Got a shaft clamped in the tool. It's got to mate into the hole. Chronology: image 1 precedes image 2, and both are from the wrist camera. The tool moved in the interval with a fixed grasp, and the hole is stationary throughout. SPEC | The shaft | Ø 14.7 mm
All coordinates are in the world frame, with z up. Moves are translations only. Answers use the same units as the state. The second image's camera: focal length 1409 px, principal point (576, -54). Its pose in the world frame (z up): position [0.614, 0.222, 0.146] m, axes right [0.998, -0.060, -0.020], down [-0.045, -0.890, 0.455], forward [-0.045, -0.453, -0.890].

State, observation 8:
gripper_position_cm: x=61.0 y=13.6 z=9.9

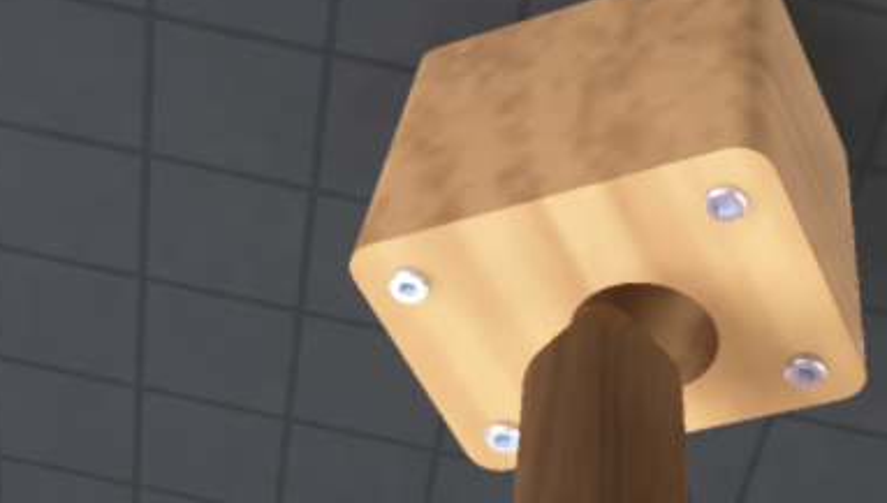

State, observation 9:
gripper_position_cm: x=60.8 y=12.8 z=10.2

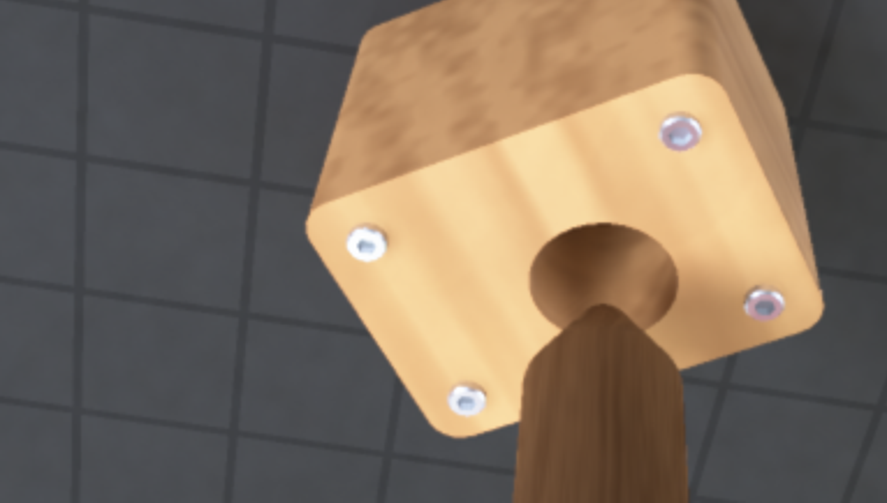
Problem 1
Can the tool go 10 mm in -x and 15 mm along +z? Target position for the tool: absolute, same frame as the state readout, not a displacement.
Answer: x=59.8 y=12.8 z=11.7
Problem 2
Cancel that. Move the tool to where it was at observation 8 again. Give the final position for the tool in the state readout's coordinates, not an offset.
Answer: x=61.0 y=13.6 z=9.9
